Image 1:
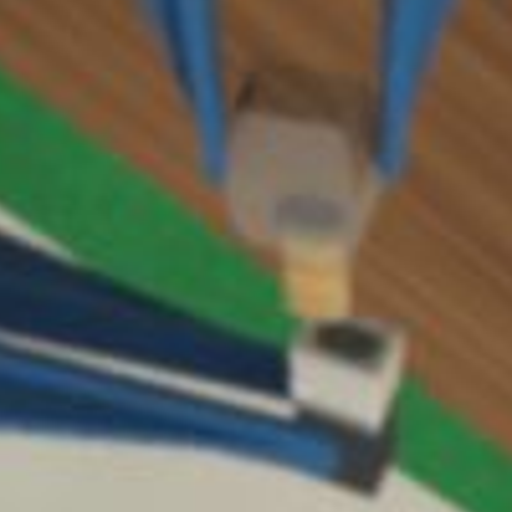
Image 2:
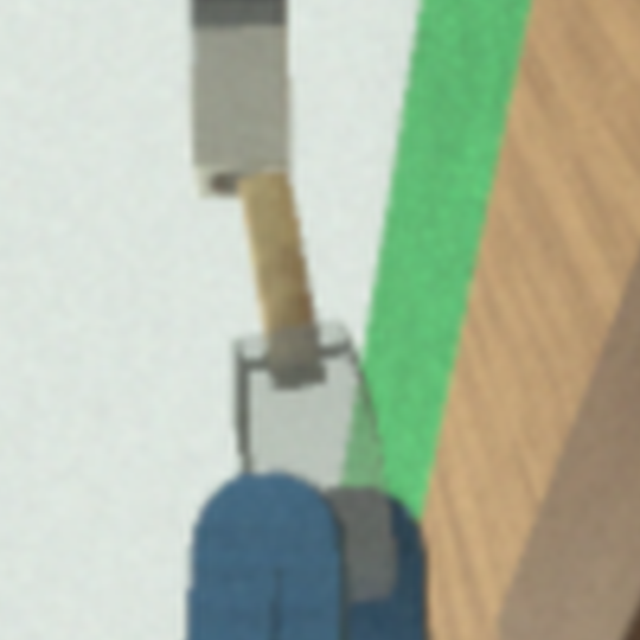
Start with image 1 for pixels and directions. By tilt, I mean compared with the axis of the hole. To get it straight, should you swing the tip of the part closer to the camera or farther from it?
farther
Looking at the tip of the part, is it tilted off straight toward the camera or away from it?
Toward
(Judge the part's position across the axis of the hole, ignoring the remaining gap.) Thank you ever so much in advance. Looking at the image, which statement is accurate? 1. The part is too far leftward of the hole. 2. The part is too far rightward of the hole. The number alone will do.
1
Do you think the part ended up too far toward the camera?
No
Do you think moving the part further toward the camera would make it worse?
No
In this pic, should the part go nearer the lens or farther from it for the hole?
Nearer
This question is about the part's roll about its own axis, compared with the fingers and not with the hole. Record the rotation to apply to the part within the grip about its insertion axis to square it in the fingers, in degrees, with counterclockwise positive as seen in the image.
+20°
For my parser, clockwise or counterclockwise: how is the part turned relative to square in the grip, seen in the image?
clockwise
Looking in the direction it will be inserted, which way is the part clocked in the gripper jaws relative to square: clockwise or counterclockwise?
Clockwise
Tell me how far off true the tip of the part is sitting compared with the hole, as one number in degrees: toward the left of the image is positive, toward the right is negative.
-2°
